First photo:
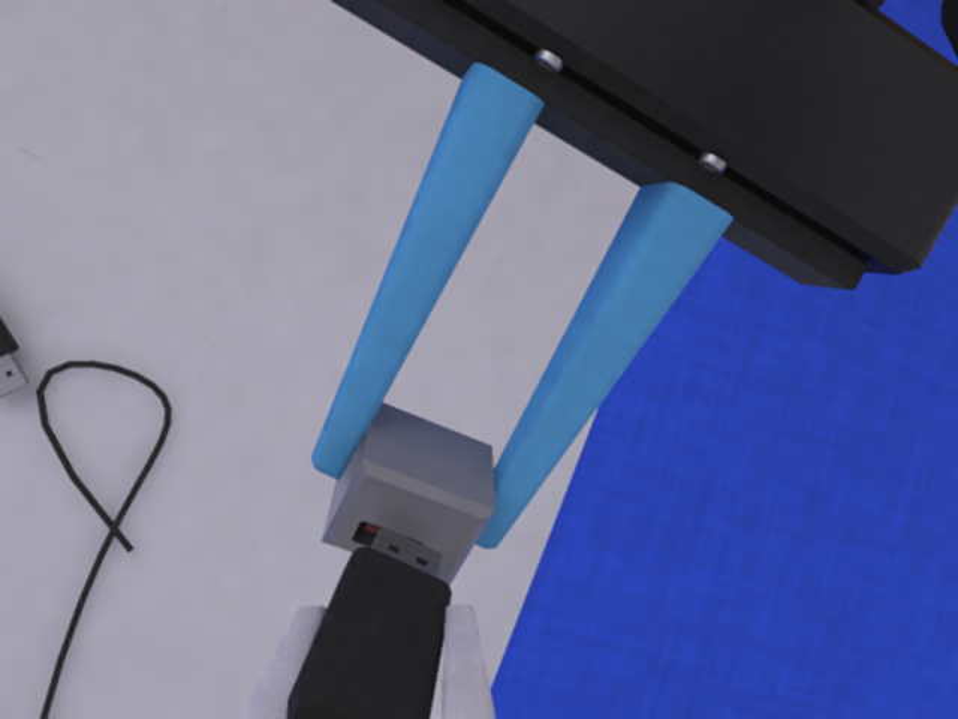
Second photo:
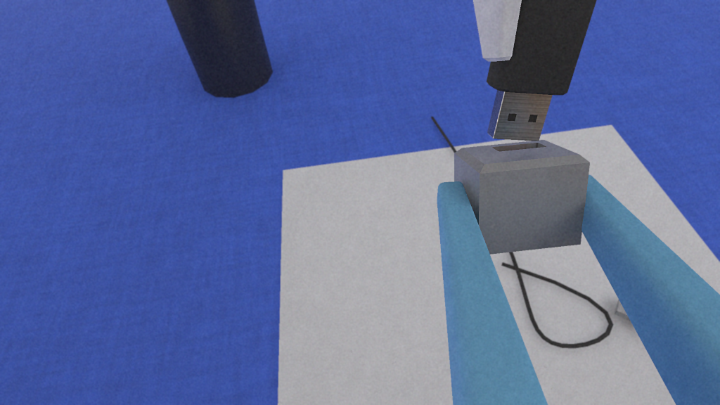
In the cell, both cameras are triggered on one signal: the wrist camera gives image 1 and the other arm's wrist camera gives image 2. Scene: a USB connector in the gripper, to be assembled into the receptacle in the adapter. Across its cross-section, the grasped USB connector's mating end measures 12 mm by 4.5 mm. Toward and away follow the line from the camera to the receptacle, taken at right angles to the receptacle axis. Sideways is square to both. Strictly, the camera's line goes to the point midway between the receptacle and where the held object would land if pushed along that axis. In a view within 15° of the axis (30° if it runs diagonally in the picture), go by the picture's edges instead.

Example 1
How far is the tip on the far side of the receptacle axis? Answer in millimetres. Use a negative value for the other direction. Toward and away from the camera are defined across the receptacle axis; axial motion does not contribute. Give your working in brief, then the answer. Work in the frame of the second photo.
The second photo: tip at (512, 137), receptacle at (518, 146)
The first photo: tip at (407, 549), receptacle at (388, 542)
Let g be the gap along the axis, d the offset away from the second photo's camera, and s the offset to the right in the second photo
s ≈ -1.6 mm
In the second photo it looks 2.4 mm out along the axis: 0.97 g + 0.24 d = 2.4
In the first photo it looks 3.6 mm across the axis (right is positive): -0.66 d - 0.76 s = 3.6
Solving: g = 3.4 mm, d = -3.6 mm
Final answer: -3.6

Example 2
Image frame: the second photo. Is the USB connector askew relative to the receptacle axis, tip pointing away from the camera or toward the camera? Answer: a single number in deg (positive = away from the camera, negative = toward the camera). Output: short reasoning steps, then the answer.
If it were straight, the USB connector would be seen about 77° from end-on
It's seen about 74° from end-on
Its rear end leans 77 - 74 = 3° toward the camera, so its tip points away from the camera
Final answer: +3

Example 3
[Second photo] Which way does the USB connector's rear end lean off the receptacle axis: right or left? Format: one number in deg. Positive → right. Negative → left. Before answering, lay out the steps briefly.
Tip at (512, 137)
30 mm back along its center line: (547, 5)
If it were straight, that would be at (518, 6)
The difference has a component of 29.1 px right
At about 4.92 px/mm, that's 29.1 / 4.92 = 5.9 mm
Its rear end leans asin(5.9 / 30) = 11° that way, so its tip points left
Final answer: +11

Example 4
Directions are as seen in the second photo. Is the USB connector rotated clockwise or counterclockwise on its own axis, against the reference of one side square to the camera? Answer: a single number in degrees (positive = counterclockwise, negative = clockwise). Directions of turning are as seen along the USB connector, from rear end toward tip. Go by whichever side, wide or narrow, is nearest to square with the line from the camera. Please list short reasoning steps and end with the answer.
Across its tip, its midline runs from (489, 136) to (535, 138)
Square to the camera, that would run from (488, 132) to (537, 142)
So it's rolled about 27° counterclockwise
Final answer: +27

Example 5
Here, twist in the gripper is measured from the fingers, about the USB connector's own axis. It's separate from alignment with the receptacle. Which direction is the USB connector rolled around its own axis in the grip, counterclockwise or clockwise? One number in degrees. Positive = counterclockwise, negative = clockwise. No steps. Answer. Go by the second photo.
-26

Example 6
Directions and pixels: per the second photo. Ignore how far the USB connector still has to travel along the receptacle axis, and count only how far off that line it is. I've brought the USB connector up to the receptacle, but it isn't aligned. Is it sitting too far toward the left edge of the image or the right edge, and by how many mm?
The left edge, 1.6 mm

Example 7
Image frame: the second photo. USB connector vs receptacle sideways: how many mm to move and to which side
1.6 mm, right

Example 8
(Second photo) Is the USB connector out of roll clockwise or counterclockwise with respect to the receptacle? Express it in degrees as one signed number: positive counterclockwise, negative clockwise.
0
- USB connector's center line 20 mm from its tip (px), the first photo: (388, 613)
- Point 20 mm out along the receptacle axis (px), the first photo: (377, 623)
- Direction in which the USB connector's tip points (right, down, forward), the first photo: [0.06, -0.27, 0.96]
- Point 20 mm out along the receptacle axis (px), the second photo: (523, 66)
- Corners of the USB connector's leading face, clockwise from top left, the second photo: (486, 133), (531, 135), (539, 141), (492, 139)
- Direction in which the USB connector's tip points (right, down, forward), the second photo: [-0.08, 0.88, 0.47]
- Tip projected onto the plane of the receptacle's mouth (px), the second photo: (511, 150)
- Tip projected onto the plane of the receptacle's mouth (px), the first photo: (408, 537)

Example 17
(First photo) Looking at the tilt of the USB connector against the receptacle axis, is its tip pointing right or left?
Right

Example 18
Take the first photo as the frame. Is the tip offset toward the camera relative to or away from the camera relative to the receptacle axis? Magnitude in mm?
1.6 mm toward

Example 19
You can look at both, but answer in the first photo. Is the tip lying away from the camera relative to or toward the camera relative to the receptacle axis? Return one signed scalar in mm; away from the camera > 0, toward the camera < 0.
-1.6
